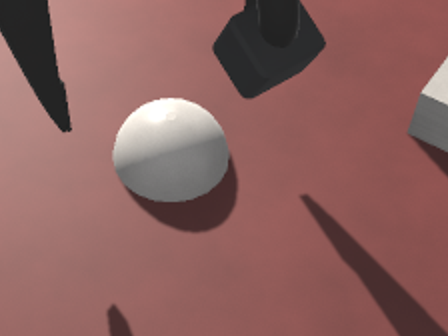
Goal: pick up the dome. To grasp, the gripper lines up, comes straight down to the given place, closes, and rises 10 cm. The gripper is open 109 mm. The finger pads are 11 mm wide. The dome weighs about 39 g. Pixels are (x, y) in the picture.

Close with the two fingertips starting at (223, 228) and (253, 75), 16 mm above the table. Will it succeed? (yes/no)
no
